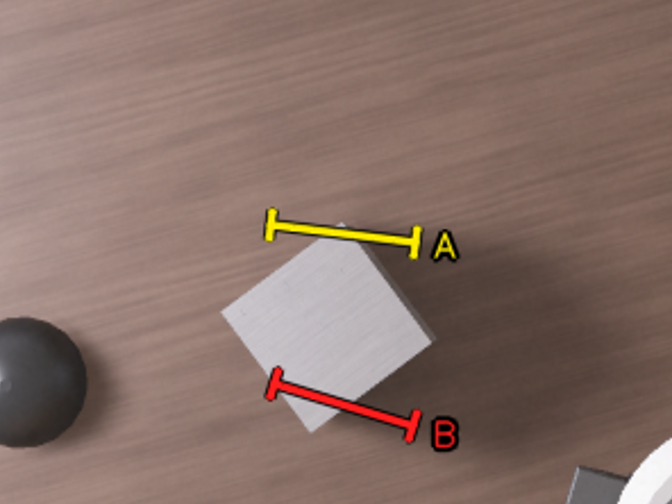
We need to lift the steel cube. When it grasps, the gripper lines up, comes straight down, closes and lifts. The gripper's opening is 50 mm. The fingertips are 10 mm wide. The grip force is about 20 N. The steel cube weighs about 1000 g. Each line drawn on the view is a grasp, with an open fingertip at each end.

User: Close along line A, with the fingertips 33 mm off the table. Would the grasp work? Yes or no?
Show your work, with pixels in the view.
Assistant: Open fingertips: (270, 224) and (415, 242)
Way in: clear.
The fingers overlap it by 17 mm from their tips.
They meet a corner or a slope.
That's too steep for friction to hold.
Answer: No
